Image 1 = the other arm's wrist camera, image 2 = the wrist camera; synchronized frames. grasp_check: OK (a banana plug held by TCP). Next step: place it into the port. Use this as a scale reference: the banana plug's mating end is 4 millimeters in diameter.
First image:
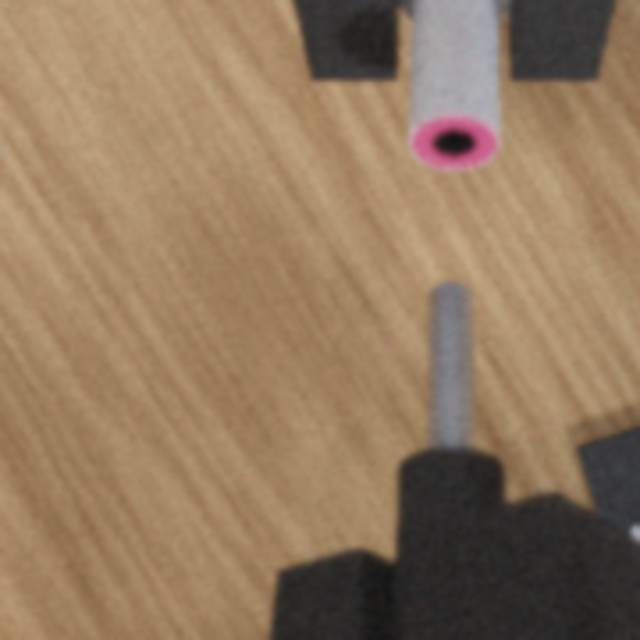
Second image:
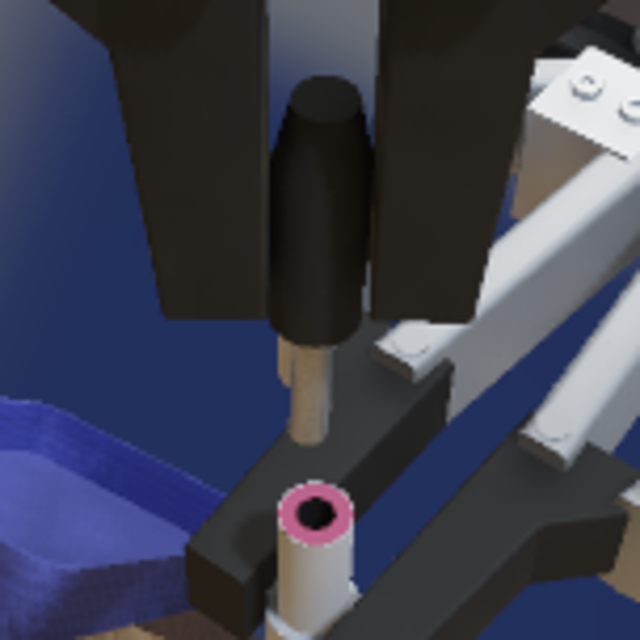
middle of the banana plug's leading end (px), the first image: (450, 289)
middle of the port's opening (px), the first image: (454, 142)
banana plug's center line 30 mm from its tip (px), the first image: (451, 611)
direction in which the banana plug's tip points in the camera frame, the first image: [0.00, -0.82, 0.57]
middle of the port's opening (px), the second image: (315, 514)
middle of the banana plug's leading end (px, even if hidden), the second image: (308, 433)
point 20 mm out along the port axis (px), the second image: (319, 400)
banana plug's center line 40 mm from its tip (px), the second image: (324, 127)
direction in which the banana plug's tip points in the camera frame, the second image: [-0.01, 0.55, 0.83]
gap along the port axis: 0.016 m
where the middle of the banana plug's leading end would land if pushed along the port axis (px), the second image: (306, 520)
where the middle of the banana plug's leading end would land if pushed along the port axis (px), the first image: (451, 151)
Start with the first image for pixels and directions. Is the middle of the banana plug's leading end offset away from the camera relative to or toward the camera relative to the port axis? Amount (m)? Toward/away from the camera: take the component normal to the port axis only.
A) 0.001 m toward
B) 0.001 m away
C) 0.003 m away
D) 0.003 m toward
B
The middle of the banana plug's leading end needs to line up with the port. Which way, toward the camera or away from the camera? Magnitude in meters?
toward, 0.001 m
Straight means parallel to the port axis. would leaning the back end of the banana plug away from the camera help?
yes
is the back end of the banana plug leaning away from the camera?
no
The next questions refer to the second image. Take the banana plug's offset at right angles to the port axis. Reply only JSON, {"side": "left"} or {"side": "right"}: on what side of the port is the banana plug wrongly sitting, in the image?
{"side": "left"}
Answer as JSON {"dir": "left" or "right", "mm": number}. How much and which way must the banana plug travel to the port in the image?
{"dir": "right", "mm": 1}
